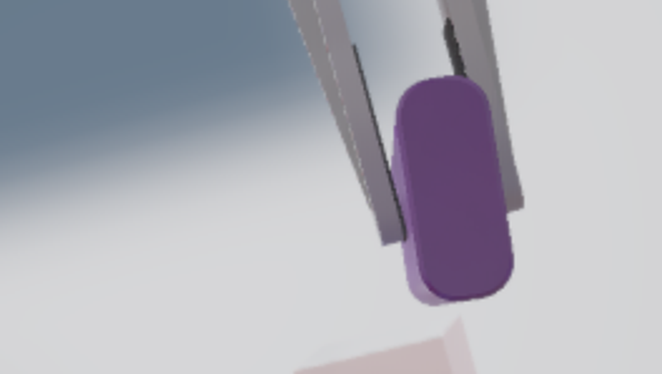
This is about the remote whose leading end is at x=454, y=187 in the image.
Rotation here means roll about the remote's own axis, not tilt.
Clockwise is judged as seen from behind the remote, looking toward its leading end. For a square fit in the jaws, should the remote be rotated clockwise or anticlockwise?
clockwise

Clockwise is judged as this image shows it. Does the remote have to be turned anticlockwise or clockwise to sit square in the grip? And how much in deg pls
anticlockwise, 6 degrees
